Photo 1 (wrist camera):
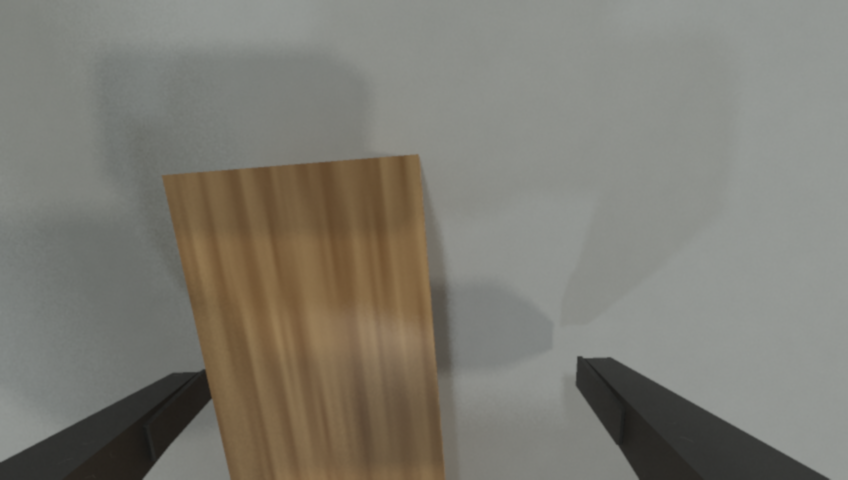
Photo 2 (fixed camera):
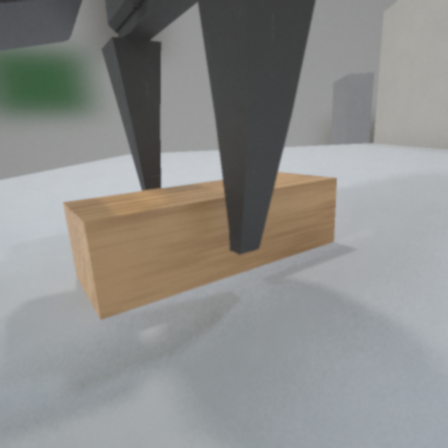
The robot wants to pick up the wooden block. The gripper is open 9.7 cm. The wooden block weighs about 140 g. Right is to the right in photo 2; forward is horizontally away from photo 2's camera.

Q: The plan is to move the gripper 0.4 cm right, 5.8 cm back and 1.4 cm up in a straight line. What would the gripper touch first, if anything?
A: The wooden block
